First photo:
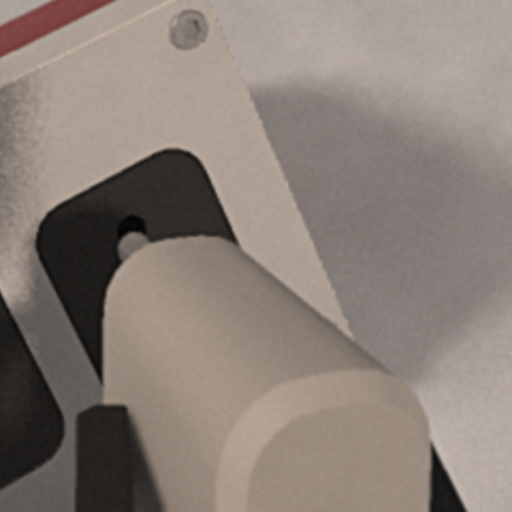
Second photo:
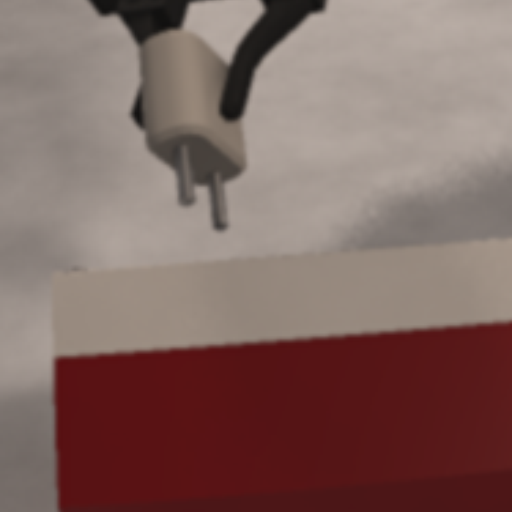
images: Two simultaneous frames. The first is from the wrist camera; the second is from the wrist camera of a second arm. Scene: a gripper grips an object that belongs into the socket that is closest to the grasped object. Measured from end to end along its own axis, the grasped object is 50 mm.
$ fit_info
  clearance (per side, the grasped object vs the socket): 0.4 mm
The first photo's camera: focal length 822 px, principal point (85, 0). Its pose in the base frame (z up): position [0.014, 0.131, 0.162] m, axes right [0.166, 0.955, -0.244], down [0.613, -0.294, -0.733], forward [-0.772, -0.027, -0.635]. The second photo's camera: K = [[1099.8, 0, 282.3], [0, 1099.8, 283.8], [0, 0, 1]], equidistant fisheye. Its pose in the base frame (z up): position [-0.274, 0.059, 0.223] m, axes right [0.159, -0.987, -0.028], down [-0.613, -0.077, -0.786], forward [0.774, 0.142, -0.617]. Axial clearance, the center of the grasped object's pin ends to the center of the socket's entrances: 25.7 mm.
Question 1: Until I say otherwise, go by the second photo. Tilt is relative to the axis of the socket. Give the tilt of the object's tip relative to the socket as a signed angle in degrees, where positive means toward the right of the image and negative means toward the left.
+2°
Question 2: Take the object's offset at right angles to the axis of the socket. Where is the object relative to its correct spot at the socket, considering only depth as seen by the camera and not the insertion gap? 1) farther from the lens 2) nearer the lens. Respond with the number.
2
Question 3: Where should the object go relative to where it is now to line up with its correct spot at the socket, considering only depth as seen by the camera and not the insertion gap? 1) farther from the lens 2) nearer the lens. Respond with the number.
1
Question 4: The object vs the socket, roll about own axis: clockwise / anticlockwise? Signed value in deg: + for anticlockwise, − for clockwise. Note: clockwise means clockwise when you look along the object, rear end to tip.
-25
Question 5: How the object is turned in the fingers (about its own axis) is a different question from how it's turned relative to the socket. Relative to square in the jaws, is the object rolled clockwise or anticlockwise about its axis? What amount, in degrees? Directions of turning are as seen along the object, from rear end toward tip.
0°
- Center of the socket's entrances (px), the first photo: (154, 277)
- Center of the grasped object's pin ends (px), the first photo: (131, 316)
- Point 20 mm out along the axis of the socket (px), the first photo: (196, 335)
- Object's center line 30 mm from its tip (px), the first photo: (226, 450)
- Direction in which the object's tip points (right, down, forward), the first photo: [-0.26, -0.07, 0.96]
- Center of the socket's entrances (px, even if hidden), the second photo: (184, 324)
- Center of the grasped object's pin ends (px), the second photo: (204, 216)
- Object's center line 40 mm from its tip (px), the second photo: (190, 88)
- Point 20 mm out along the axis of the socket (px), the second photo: (180, 255)
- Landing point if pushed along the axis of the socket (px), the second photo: (211, 308)
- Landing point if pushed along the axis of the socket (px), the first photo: (88, 244)
